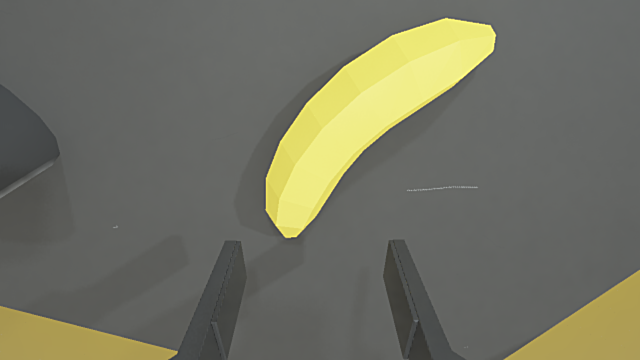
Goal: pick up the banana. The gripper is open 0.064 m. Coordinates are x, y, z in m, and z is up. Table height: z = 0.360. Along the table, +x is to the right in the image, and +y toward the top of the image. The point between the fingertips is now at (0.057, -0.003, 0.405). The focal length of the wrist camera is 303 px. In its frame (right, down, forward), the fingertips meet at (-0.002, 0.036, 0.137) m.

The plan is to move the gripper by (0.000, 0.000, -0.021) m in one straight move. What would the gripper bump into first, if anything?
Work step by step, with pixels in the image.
Path of the gripper's tip: (315, 259) to (315, 228)
Height above the table: 0.045 m to 0.024 m
Nothing is in the way.
Answer: Nothing

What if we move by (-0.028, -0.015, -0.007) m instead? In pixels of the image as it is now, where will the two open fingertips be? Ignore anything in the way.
(193, 271) and (322, 270)

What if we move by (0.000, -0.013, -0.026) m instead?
(256, 241) and (373, 240)
